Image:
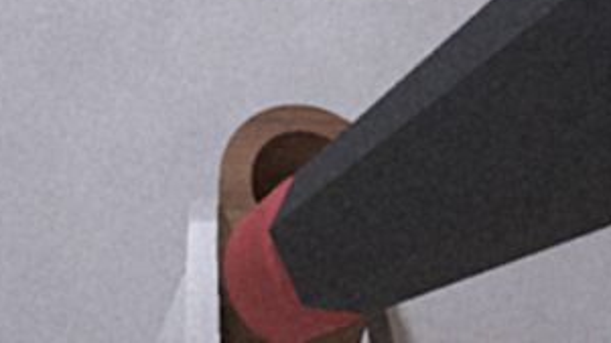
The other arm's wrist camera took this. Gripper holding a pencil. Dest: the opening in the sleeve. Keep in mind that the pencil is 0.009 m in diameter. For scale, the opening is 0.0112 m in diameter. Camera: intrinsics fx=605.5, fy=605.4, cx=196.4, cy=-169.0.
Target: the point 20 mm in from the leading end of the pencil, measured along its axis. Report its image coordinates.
(387, 203)
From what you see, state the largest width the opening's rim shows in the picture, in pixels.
123
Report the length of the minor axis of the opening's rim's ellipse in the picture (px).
105
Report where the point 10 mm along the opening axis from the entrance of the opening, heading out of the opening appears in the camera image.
(317, 118)
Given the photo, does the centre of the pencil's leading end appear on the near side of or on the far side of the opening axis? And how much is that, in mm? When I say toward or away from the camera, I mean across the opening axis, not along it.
11 mm to the near side
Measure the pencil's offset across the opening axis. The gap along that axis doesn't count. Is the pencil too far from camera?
No
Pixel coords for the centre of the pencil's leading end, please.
(273, 274)
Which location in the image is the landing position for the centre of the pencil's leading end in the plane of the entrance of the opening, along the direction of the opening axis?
(270, 299)
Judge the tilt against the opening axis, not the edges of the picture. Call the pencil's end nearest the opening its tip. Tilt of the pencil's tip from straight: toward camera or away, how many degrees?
Away, 9°
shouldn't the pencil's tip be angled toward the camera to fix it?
yes
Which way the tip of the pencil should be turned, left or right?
It should be turned to the right.
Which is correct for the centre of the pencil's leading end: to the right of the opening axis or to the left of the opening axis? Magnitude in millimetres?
2 mm left
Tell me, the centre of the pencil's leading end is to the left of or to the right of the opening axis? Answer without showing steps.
Left
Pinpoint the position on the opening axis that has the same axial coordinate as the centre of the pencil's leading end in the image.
(311, 156)
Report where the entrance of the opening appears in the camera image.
(307, 182)
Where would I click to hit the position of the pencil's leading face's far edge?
(283, 228)
